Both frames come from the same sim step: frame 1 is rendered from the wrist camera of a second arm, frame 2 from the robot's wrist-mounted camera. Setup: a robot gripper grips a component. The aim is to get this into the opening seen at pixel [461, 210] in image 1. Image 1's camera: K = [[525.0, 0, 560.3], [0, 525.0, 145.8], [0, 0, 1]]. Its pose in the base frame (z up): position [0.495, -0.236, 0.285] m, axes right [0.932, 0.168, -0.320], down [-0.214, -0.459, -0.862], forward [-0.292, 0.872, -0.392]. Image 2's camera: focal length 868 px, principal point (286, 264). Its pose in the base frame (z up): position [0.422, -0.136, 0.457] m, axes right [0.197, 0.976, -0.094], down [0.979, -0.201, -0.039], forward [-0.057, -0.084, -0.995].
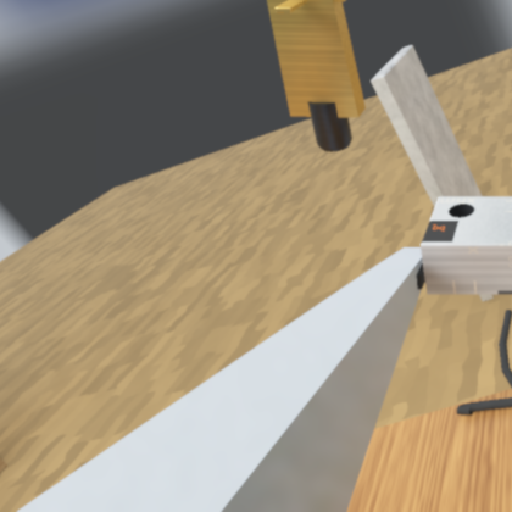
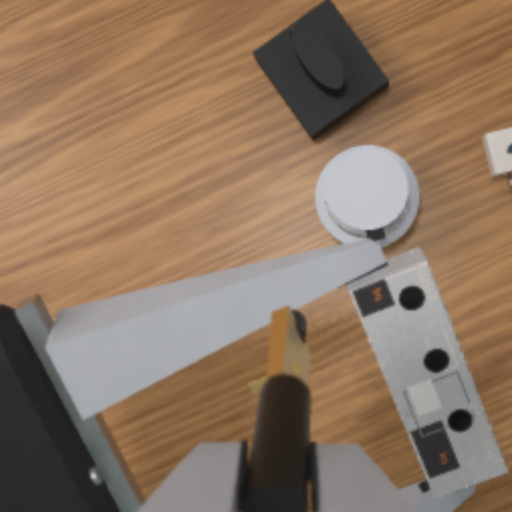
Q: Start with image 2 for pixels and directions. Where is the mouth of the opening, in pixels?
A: (411, 298)
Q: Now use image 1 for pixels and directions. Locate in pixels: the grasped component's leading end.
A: (335, 145)
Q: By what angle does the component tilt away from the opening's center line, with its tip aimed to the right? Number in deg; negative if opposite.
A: 0
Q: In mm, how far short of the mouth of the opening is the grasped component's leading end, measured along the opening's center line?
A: 33.3 mm
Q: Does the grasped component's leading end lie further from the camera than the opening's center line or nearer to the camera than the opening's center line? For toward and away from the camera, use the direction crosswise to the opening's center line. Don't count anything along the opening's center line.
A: Nearer
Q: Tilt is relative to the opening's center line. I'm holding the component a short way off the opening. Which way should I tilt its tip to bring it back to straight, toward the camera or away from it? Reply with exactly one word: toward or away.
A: toward
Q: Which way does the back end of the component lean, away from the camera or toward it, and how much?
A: Toward the camera, 3 degrees.
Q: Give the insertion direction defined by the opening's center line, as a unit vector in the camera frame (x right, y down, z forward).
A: [0.00, 0.90, 0.44]
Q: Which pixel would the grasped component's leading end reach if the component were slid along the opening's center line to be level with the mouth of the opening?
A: (363, 278)
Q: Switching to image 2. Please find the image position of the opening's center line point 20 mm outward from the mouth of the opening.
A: (423, 323)
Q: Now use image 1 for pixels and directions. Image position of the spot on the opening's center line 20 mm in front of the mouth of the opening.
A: (455, 144)
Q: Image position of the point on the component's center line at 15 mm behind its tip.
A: (320, 73)
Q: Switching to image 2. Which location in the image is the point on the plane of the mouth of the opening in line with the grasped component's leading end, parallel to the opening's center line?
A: (291, 278)
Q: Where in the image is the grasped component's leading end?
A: (292, 320)
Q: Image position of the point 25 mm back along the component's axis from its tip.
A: (288, 367)
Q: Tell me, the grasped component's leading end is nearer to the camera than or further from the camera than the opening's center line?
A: Nearer
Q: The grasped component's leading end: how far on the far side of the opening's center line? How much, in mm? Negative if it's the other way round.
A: -13.4
